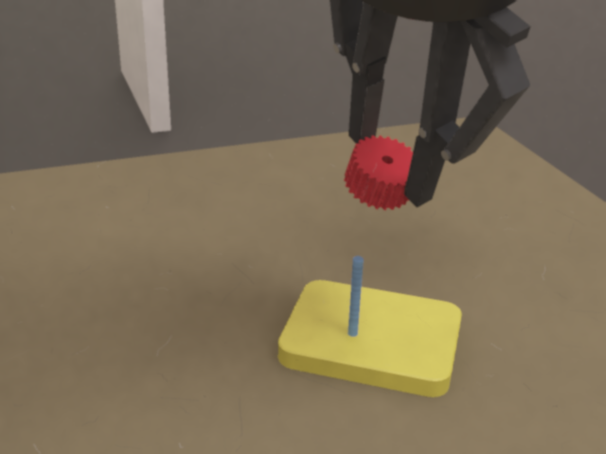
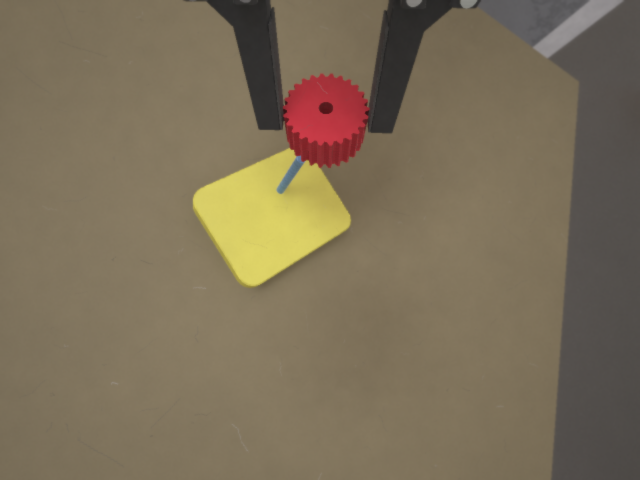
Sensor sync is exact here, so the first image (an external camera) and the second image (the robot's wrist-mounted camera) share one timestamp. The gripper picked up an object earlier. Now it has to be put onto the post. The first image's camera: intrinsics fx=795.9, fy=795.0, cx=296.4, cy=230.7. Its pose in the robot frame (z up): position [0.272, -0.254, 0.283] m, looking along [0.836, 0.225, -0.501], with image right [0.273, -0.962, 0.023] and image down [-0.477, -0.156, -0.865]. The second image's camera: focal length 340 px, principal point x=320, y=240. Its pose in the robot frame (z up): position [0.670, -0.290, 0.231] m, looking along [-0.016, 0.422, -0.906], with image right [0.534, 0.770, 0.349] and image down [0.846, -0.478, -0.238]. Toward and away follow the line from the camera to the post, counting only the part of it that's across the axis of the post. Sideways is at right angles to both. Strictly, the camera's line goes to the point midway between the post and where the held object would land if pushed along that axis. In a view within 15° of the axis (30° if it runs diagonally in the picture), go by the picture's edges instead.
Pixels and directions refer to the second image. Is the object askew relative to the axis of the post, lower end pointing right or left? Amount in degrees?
Right, 19.0°
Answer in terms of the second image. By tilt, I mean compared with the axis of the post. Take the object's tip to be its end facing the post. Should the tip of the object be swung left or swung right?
It should be swung left.
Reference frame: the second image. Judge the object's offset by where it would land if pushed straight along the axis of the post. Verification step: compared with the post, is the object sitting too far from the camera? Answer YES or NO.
NO
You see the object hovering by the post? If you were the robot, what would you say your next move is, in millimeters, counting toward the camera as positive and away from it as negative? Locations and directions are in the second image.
-8.2 mm
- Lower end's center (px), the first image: x=377, y=184
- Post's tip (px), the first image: x=358, y=258
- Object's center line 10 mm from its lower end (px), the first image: x=383, y=170
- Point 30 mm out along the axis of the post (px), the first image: x=361, y=207
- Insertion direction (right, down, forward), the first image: [-0.02, 0.87, 0.50]
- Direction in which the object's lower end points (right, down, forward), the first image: [-0.20, 0.66, 0.73]
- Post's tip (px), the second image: x=301, y=158
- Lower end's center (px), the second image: x=325, y=133
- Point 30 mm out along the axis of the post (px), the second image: x=319, y=130
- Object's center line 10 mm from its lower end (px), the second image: x=325, y=119
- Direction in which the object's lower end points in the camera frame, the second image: [0.00, 0.30, 0.95]
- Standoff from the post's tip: 41.0 mm
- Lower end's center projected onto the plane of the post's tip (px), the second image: x=298, y=171
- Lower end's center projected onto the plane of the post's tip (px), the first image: x=371, y=254
